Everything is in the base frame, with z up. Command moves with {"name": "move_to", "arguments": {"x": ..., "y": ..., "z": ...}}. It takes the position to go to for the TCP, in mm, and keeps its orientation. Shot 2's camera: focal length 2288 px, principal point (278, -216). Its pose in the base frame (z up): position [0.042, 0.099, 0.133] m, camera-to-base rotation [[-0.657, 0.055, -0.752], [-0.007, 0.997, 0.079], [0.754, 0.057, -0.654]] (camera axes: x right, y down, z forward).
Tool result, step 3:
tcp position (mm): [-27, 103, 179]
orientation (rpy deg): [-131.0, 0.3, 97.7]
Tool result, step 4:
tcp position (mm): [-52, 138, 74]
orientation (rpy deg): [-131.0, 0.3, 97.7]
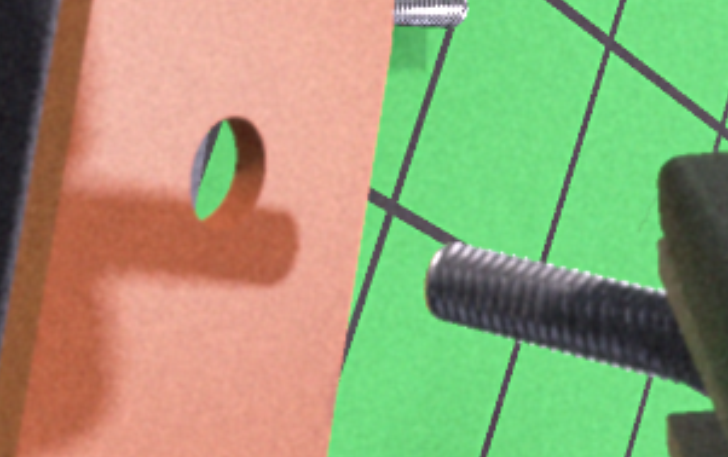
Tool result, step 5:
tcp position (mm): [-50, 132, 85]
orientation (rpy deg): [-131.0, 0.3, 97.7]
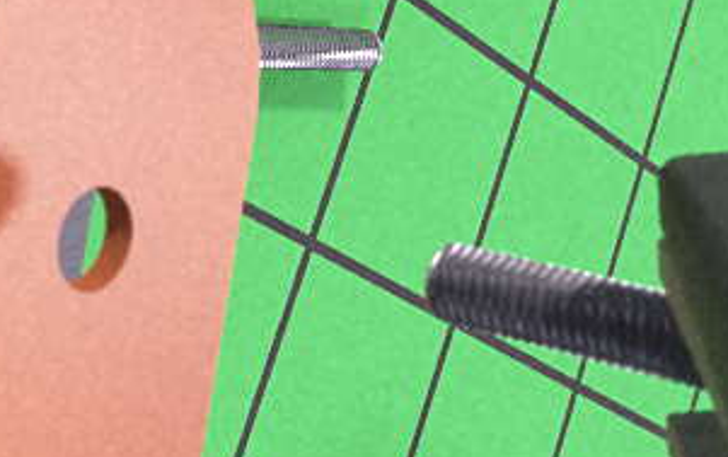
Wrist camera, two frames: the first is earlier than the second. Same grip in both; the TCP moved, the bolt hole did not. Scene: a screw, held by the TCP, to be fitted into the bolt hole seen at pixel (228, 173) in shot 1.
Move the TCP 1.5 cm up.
{"name": "move_to", "arguments": {"x": -50, "y": 132, "z": 100}}
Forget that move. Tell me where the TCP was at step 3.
[-27, 103, 179]
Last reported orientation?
[-131.0, 0.3, 97.7]
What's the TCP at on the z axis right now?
85
